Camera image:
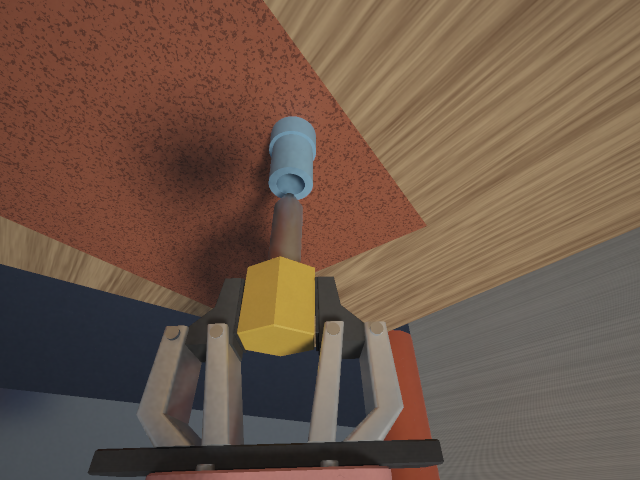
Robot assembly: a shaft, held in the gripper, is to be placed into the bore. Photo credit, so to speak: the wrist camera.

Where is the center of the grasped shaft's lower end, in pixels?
[289, 196]

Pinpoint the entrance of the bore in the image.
[290, 184]

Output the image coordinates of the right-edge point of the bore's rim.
[304, 185]

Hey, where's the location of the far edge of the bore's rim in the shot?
[290, 194]

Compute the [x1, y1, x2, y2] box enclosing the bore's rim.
[276, 173, 304, 194]

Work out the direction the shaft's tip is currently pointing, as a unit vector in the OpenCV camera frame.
[0.00, -0.79, 0.62]

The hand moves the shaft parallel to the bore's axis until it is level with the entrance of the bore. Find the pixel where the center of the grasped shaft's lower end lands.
[290, 187]

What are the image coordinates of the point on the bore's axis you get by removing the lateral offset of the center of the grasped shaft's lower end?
[290, 194]

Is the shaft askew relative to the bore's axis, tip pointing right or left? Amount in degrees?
right, 1 degree

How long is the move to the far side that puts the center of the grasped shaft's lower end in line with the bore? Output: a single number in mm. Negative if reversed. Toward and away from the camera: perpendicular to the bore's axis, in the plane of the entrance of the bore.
-2
